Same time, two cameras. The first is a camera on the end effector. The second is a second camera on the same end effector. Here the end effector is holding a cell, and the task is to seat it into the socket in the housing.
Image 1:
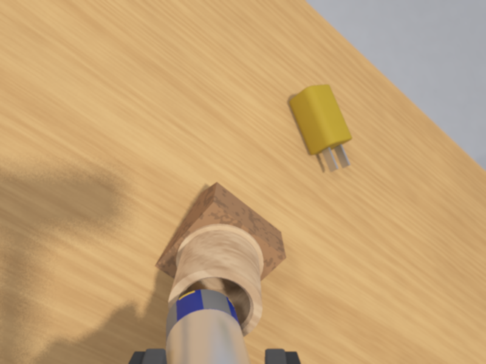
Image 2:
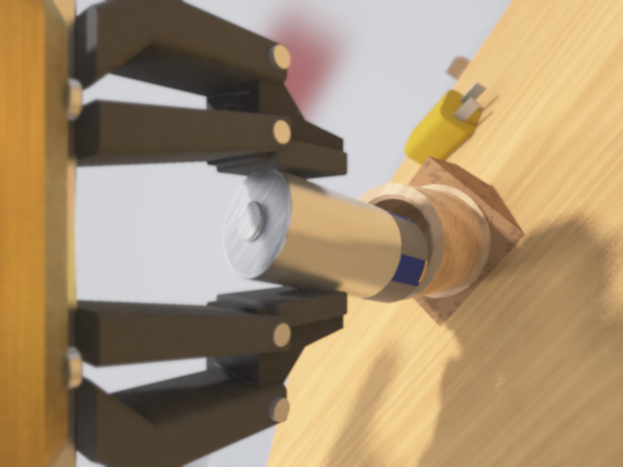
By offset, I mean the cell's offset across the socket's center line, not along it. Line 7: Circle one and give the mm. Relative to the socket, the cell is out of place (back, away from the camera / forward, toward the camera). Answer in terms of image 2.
Forward, toward the camera, 2 mm

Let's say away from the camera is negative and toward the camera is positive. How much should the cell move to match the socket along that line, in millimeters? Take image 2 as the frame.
-2 mm

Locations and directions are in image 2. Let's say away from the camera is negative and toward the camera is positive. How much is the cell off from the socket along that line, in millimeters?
+2 mm

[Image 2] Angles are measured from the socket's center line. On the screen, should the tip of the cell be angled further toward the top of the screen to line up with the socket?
Yes

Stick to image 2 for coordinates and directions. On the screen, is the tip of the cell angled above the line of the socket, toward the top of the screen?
No

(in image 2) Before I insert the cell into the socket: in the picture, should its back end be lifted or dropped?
Dropped

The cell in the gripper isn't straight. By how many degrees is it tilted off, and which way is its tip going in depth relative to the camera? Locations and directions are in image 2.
6°, tip toward the camera

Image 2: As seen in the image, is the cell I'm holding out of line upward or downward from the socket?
downward
